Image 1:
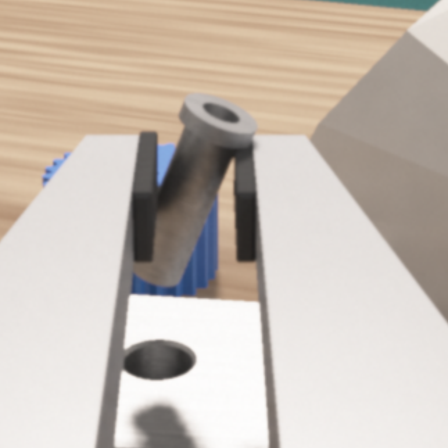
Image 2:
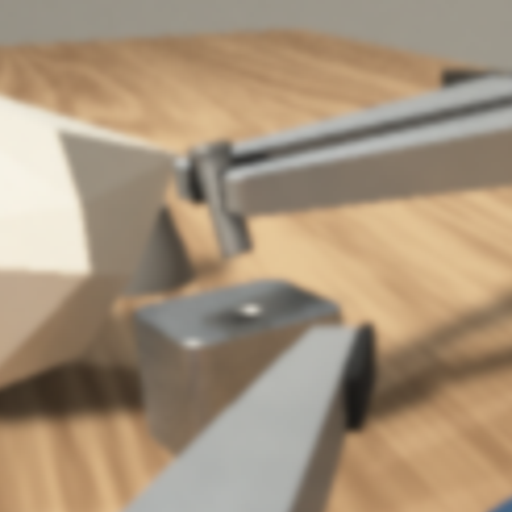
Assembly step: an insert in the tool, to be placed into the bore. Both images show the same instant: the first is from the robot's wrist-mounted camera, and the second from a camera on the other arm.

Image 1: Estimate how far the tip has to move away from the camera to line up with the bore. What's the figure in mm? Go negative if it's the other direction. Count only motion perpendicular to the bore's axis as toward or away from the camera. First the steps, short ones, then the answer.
Image 1: tip at (154, 269), bore at (158, 359)
Image 2: tip at (238, 254), bore at (241, 315)
Let g be the gap along the axis, d the offset away from image 1's camera, and s the offset to the right in image 1
s ≈ -0.3 mm
In image 1 it looks 10.4 mm out along the axis: 0.85 g + 0.53 d = 10.4
In image 2 it looks 0.5 mm across the axis (right is positive): -0.83 d - 0.55 s = 0.5
Solving: g = 12.5 mm, d = -0.4 mm
Final answer: 0.4

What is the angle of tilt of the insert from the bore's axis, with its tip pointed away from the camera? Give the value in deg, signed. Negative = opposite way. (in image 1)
3
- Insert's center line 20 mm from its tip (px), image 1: (215, 125)
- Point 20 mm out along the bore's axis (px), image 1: (155, 211)
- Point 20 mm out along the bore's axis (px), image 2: (232, 217)
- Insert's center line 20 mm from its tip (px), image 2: (210, 154)
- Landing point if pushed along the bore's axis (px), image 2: (244, 315)
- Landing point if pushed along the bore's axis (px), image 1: (155, 361)
